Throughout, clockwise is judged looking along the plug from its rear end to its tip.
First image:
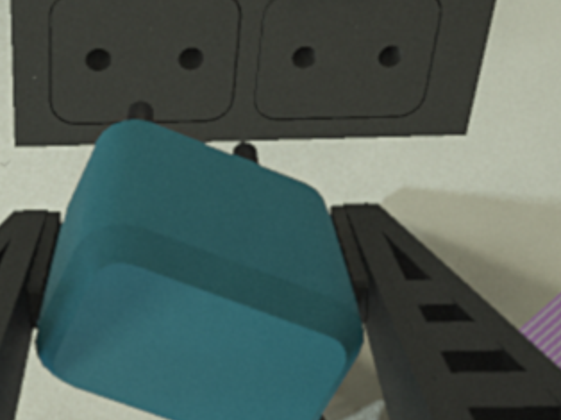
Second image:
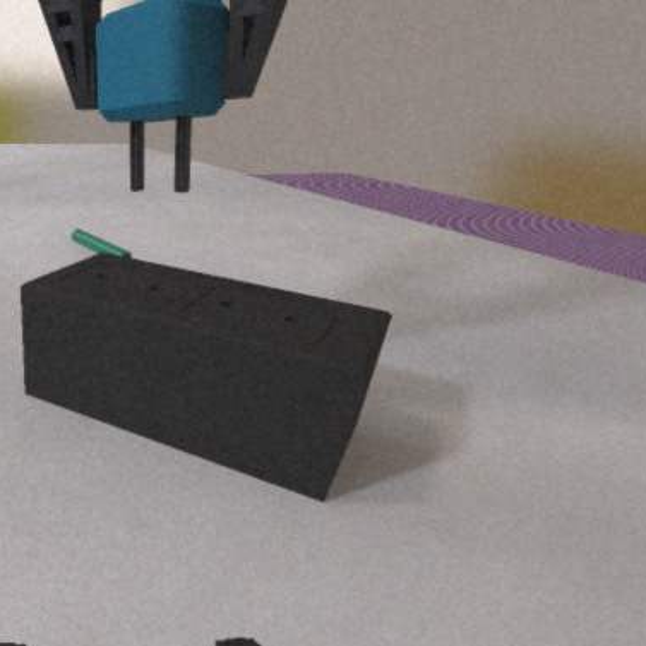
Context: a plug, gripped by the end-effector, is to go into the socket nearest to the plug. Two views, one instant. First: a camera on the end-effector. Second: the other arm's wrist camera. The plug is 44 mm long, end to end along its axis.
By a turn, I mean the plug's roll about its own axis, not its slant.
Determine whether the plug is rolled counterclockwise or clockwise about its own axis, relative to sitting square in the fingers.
clockwise
